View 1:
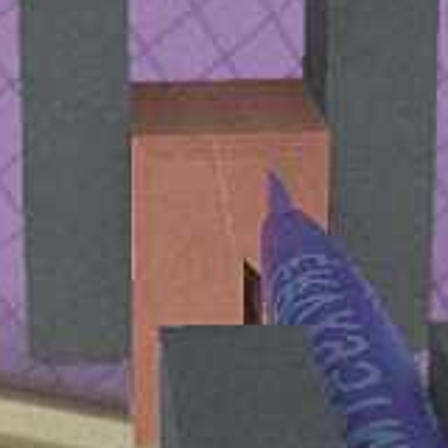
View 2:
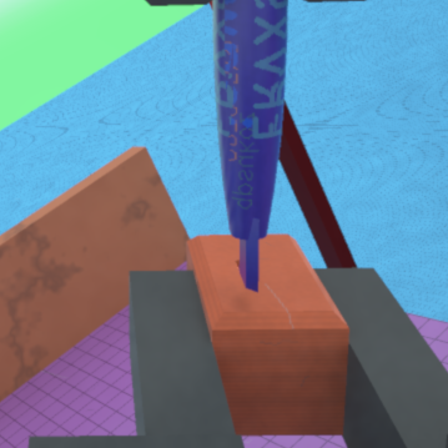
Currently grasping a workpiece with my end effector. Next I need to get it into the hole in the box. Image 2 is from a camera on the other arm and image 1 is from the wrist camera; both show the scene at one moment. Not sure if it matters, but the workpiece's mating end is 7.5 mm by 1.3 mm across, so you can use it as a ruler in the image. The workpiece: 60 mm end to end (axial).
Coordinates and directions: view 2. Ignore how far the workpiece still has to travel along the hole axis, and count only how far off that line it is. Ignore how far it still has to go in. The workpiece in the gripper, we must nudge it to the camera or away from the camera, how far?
Away from the camera, 9.6 mm.
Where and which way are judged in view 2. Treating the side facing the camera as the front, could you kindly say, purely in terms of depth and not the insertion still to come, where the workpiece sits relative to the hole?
In front of it
